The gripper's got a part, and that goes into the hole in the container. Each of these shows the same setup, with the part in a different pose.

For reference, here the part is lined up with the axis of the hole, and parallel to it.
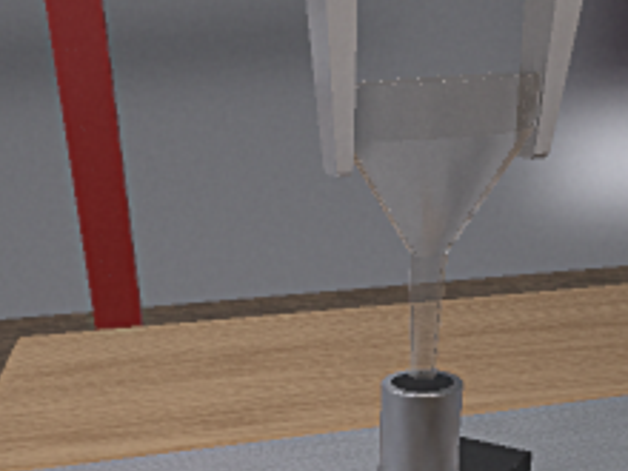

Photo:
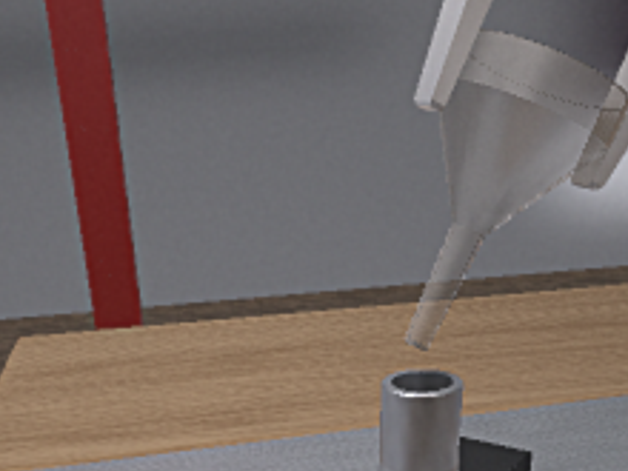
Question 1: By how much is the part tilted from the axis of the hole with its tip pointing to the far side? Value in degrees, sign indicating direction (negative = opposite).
-11
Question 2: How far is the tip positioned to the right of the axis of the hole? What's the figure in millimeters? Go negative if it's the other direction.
-2.1
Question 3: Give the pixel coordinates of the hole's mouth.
(422, 381)
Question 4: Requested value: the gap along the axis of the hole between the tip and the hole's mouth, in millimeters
8.0 mm
